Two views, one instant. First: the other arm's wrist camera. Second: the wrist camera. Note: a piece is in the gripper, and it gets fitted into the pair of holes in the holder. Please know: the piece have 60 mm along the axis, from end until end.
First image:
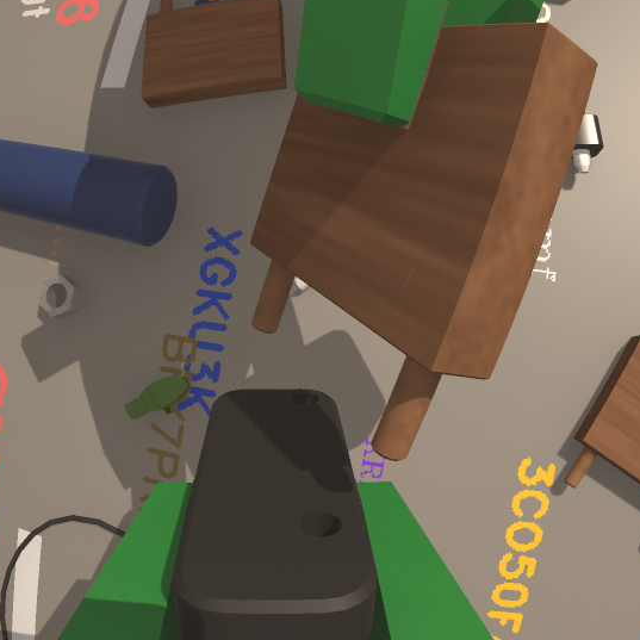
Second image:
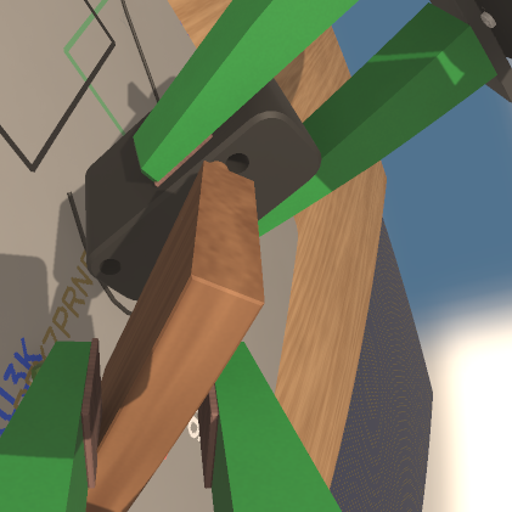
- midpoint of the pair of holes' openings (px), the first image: x=311, y=449
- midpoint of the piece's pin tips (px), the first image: x=314, y=380
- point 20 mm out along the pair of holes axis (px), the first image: x=313, y=345
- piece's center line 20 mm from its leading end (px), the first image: x=352, y=271
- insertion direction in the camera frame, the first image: [0.00, 0.97, 0.23]
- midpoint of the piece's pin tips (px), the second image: x=177, y=251
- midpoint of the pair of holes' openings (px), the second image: x=170, y=218
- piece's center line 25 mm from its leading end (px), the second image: x=168, y=308
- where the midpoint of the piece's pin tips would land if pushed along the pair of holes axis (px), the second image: x=170, y=217
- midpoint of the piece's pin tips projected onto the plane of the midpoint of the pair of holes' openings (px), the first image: x=312, y=450
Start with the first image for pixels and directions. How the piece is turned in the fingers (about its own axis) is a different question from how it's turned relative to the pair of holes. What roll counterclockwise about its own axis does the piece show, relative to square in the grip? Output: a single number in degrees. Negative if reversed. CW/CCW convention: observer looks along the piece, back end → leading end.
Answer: -21
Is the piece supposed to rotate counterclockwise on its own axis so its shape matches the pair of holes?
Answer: no
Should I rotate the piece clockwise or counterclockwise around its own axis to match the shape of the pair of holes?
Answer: clockwise
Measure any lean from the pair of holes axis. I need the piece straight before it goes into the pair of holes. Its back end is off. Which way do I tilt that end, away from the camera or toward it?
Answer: Toward the camera.
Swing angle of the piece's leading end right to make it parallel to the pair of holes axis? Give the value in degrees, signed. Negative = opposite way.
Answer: 18
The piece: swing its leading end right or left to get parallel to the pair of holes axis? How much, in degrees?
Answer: 18° right
